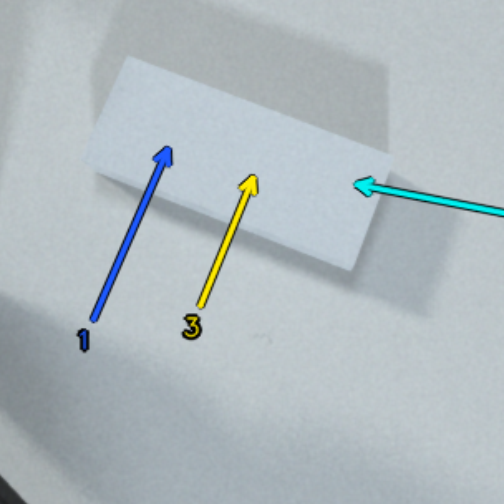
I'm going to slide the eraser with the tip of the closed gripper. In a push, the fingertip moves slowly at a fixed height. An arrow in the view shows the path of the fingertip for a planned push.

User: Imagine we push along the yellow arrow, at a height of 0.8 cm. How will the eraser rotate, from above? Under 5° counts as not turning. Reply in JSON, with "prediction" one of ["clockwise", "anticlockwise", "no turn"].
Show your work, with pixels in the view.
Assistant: The push goes from [200, 305] to [253, 178].
In the view, it goes mostly up.
The center of mass is at [240, 164].
The push's line passes right of the center of mass.
Pushing up, right of the center of mass, turns it counterclockwise.
Answer: {"prediction": "anticlockwise"}
